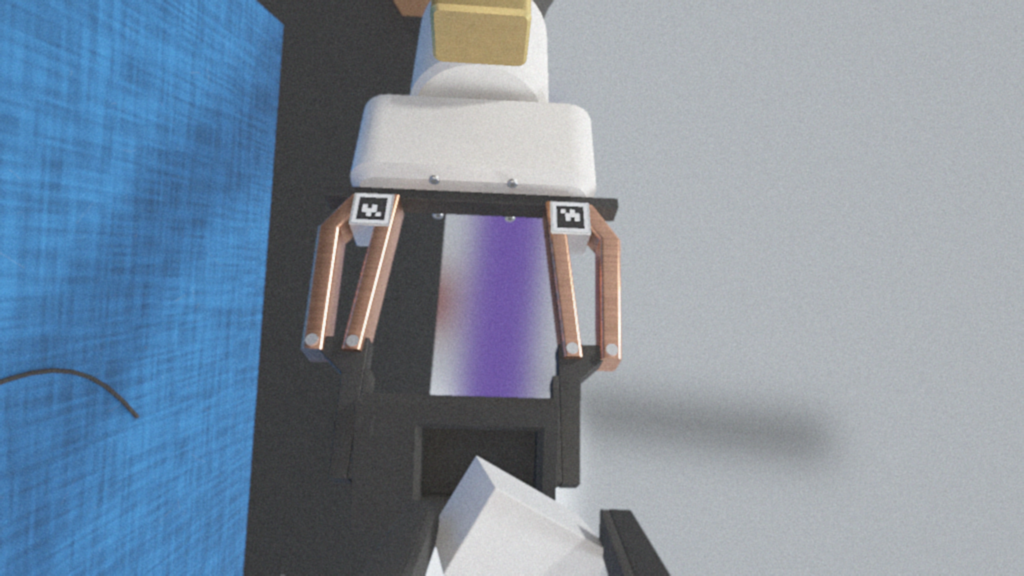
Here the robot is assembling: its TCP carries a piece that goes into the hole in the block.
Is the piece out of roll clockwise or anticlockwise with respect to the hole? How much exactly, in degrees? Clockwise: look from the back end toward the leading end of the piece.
clockwise, 31°

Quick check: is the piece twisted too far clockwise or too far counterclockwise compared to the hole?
clockwise

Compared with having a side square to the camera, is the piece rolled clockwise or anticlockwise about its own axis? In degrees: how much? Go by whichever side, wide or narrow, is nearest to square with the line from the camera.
anticlockwise, 28°

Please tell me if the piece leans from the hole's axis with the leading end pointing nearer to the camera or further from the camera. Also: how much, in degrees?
nearer, 1°

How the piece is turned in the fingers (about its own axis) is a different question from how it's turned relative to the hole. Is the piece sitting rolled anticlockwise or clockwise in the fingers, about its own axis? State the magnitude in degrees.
clockwise, 31°

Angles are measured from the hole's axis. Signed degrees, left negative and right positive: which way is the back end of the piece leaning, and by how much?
+13°

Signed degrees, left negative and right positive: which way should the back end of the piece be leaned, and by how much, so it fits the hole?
-13°

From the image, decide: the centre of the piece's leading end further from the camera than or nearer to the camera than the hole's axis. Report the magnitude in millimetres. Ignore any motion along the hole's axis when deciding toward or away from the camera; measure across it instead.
further, 7.2 mm

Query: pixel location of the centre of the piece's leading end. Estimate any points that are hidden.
(506, 520)

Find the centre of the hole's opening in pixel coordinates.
(478, 469)

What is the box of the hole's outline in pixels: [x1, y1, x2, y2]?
[418, 429, 538, 508]

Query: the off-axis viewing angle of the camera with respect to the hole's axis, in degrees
19°

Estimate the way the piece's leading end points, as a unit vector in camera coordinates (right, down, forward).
[-0.27, -0.02, 0.96]

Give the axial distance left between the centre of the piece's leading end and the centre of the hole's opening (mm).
22.3 mm

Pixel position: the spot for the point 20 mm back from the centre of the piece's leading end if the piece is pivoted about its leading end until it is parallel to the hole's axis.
(509, 556)

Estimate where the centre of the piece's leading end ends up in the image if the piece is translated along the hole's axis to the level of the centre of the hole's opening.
(504, 490)

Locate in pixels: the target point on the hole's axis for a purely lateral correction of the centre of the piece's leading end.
(476, 496)
